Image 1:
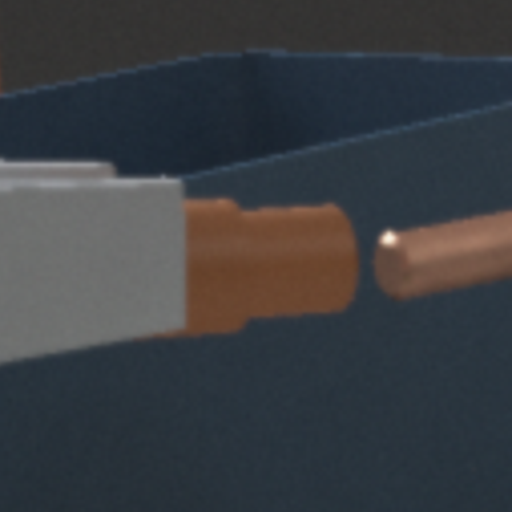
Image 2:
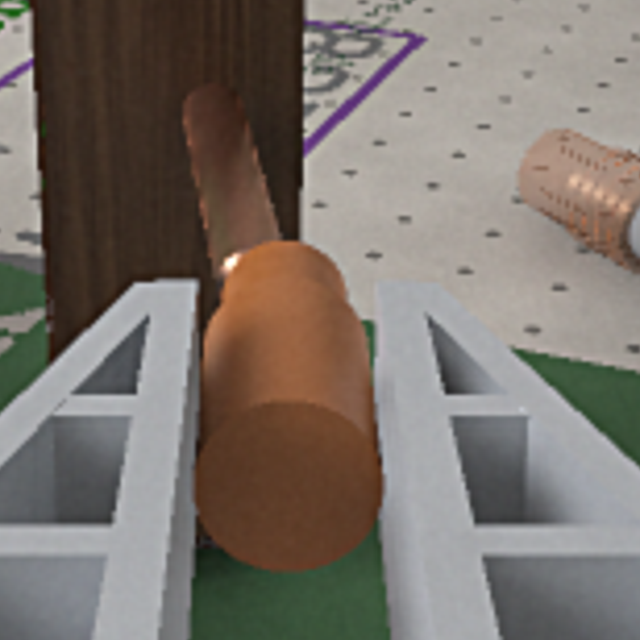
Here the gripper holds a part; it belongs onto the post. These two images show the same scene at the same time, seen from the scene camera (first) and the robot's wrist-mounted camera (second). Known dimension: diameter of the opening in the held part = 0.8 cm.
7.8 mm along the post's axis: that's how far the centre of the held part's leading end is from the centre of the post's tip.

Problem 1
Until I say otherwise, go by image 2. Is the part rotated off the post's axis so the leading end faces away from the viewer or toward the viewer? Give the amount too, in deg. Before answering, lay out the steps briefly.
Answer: Leading end at [284, 297]
30 mm back along its center line: [287, 437]
If it were straight, that would be at [330, 465]
The difference has a component of 35.5 px toward the viewer
At about 10.73 px/mm, that's 35.5 / 10.73 = 3.3 mm
Its tail end leans asin(3.3 / 30) = 6° that way, so its leading end points away from the viewer
So: away, 6°
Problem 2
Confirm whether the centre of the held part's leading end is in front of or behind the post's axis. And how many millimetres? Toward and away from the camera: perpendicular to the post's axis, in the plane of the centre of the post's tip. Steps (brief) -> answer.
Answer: Image 2: leading end at [284, 297], post at [255, 286]
Image 1: leading end at [336, 258], post at [388, 268]
Let g be the gap along the axis, d the offset away from image 2's camera, and s the offset to the right in image 2
s ≈ 2.5 mm
In image 2 it looks 1.7 mm out along the axis: 0.45 g + 0.89 d - 0.01 s = 1.7
In image 1 it looks 5.4 mm out along the axis: 0.85 g - 0.02 d - 0.52 s = 5.4
Solving: g = 7.8 mm, d = -2.0 mm
So: in front, 2.0 mm
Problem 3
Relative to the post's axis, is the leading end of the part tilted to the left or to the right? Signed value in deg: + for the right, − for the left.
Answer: 5
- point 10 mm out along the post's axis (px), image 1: [313, 282]
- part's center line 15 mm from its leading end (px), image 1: [213, 266]
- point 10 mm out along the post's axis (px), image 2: [266, 333]
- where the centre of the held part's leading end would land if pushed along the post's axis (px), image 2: [275, 261]
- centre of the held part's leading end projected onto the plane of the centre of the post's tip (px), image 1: [395, 247]
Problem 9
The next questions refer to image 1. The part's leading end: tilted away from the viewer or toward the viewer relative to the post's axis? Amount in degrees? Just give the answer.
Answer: toward, 6°
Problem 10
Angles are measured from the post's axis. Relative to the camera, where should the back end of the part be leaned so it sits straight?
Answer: Toward the camera
